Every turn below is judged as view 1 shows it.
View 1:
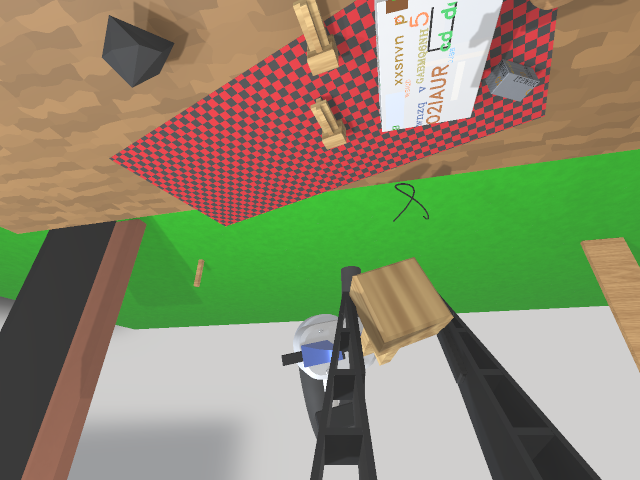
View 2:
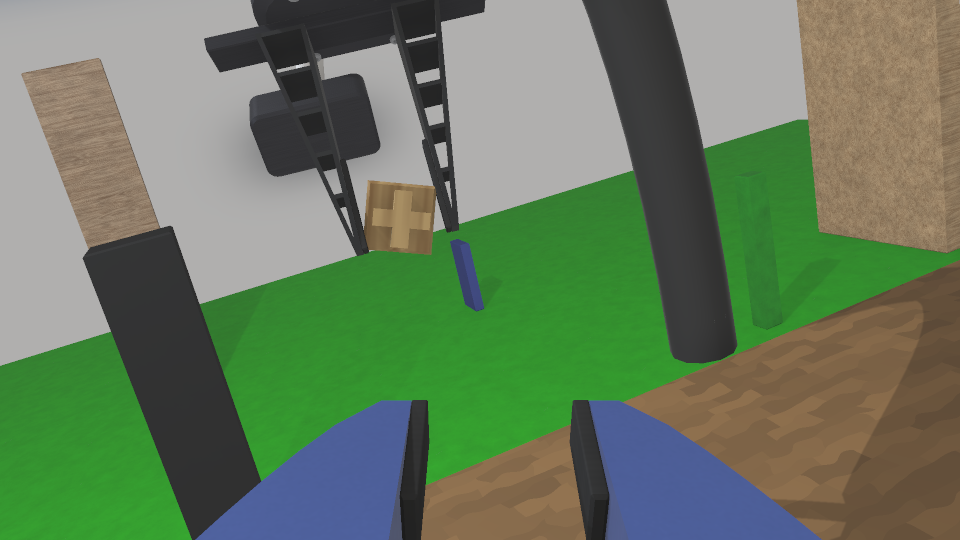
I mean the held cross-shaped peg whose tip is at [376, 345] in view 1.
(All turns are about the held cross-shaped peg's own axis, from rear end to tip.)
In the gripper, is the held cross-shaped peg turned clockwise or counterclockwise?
Counterclockwise

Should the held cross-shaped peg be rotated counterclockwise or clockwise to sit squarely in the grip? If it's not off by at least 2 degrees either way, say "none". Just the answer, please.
Clockwise
